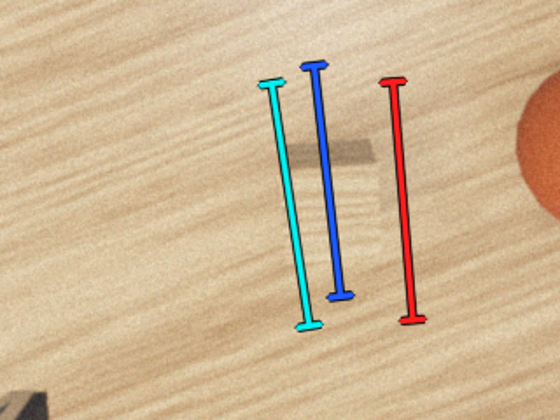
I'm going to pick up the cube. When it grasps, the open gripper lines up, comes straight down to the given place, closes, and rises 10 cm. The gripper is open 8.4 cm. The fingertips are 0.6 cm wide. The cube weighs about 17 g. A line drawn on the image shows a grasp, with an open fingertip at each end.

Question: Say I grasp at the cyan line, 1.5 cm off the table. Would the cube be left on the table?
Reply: No
